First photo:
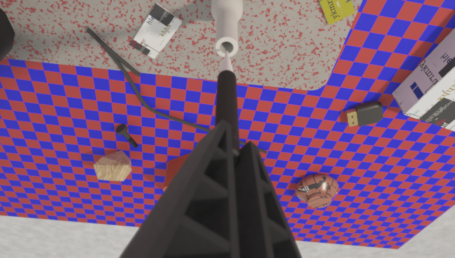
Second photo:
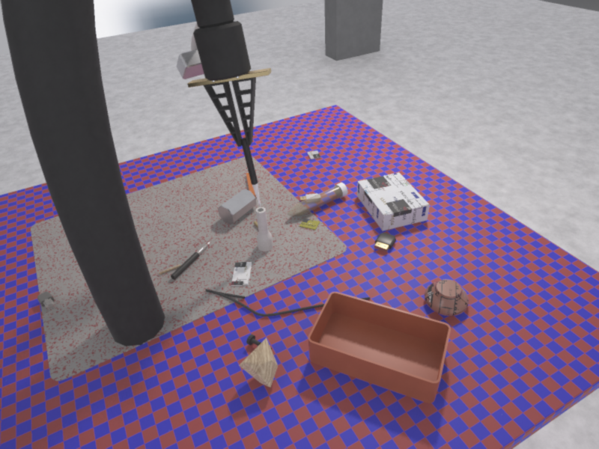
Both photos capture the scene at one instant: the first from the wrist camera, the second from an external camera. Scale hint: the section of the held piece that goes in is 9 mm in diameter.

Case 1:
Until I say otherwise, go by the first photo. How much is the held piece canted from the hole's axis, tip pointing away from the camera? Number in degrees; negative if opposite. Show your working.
If it were straight, the held piece would be seen about 32° from end-on
It's seen about 20° from end-on
Its tail end leans 32 - 20 = 12° toward the camera, so its tip points away from the camera
Answer: +12
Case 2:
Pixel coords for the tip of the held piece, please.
(226, 52)
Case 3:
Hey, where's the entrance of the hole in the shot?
(226, 47)
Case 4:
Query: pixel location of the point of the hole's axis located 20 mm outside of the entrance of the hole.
(226, 64)
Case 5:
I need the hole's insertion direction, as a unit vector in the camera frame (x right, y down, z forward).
[0.01, -0.71, 0.70]
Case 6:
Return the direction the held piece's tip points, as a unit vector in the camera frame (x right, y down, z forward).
[0.00, -0.56, 0.83]
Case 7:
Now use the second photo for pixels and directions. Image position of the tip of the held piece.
(260, 206)
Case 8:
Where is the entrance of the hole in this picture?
(260, 209)
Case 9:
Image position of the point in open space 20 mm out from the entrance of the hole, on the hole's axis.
(259, 199)
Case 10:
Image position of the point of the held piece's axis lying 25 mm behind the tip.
(256, 192)
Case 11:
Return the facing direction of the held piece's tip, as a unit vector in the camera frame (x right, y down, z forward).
[0.16, 0.86, 0.49]
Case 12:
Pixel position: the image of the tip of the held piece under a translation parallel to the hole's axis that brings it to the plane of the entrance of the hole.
(260, 209)
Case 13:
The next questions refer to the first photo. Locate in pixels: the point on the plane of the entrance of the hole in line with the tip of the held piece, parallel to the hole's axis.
(226, 47)
